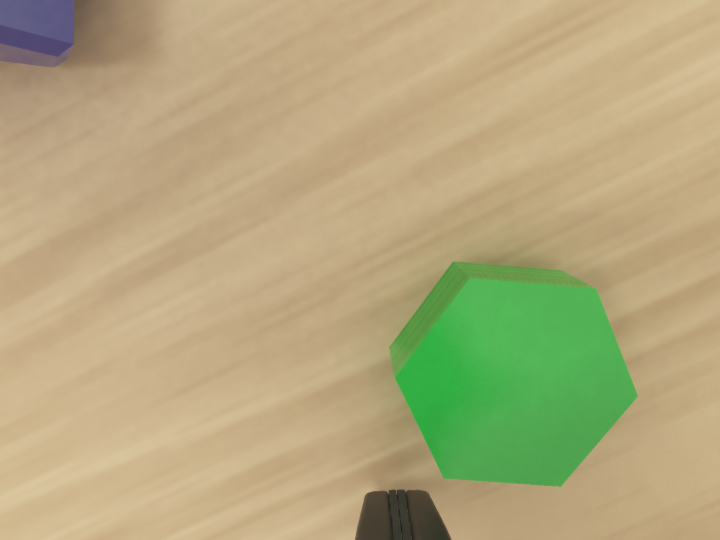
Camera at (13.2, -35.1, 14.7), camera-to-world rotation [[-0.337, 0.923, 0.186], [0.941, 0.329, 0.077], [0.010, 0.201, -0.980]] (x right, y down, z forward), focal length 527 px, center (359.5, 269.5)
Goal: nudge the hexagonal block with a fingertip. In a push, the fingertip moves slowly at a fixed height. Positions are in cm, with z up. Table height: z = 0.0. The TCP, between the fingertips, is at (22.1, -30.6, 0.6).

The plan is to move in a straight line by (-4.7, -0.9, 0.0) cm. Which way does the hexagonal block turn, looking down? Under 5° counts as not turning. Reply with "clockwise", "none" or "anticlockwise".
clockwise
